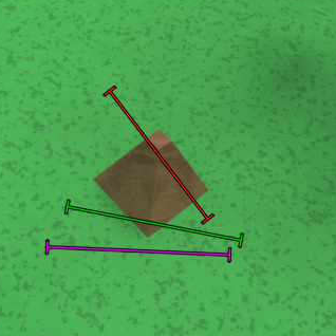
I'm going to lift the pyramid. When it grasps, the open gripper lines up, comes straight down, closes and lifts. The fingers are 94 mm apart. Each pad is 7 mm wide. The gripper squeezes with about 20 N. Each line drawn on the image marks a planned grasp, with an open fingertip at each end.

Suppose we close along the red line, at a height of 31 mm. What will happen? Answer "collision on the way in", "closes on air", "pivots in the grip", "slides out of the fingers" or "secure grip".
secure grip
